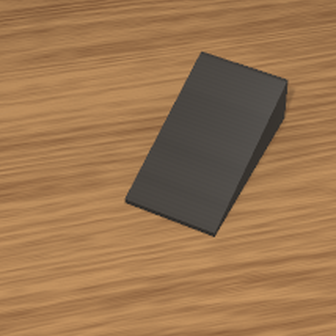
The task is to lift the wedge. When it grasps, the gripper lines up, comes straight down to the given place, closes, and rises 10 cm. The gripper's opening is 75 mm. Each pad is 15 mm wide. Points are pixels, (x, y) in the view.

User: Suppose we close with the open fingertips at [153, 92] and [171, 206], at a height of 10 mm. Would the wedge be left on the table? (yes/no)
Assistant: yes
